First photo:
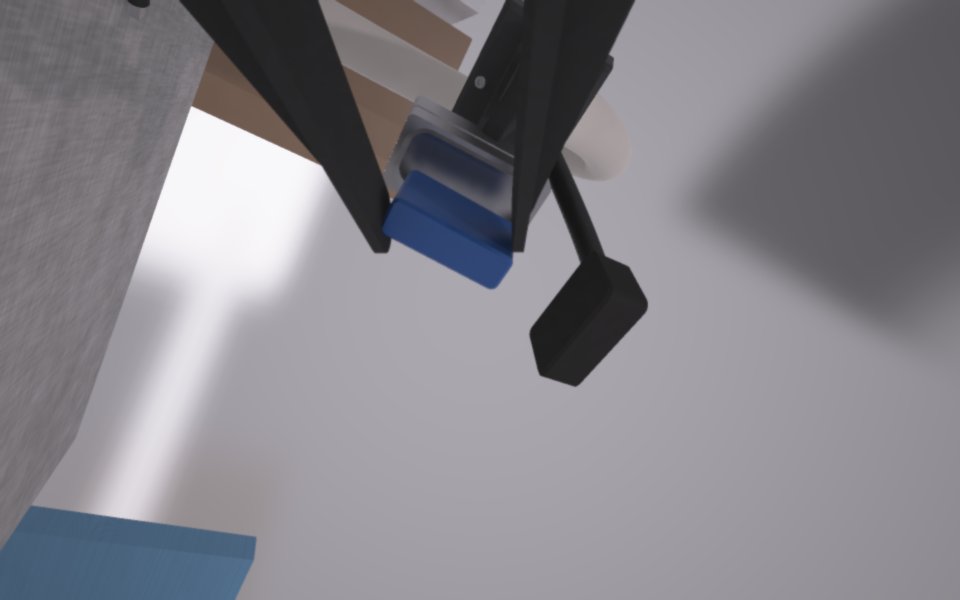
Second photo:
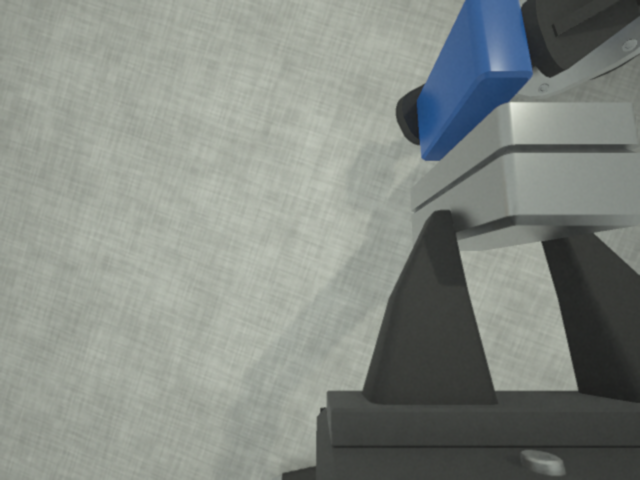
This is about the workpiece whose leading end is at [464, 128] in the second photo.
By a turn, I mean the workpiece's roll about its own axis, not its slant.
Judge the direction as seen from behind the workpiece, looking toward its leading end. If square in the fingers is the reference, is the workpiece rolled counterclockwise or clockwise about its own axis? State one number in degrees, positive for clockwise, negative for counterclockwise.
30
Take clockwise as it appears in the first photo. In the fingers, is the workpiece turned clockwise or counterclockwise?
clockwise
